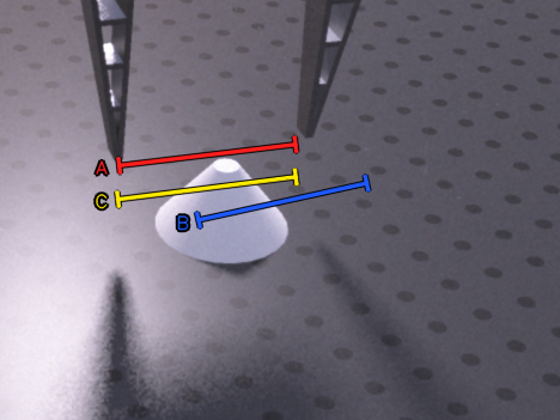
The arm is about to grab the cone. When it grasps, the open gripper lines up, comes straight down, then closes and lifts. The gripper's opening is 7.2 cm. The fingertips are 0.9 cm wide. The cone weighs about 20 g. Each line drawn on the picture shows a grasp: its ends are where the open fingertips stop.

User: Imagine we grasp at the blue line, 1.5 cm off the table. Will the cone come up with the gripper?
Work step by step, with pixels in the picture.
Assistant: Open fingertips: (198, 220) and (366, 183)
Way in: clear.
The fingers overlap it by 0.5 cm from their tips.
They only catch its edge, so the first finger pushes it aside.
Answer: No.
